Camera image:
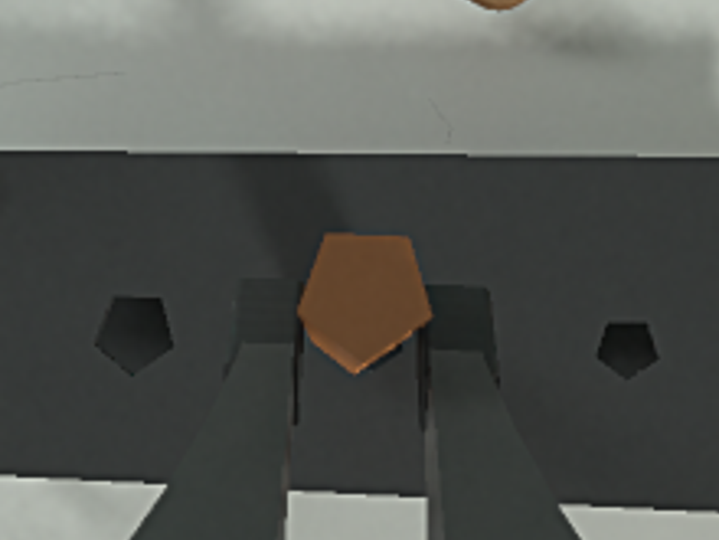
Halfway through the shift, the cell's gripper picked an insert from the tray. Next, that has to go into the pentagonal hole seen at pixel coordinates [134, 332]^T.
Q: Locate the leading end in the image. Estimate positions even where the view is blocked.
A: (355, 329)

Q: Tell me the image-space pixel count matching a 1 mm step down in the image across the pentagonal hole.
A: 6.6

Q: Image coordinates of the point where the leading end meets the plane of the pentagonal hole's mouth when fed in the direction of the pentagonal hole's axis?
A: (358, 330)

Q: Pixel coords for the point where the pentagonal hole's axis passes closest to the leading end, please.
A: (127, 330)

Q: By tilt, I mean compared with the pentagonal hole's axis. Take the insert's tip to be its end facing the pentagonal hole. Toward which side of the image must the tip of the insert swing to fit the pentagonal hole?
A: Right

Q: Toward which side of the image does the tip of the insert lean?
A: Left

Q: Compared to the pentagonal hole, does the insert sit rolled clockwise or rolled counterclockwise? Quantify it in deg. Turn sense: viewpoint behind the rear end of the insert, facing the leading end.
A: 0.0°

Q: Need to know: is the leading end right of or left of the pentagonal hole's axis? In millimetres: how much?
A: Right, 34 mm
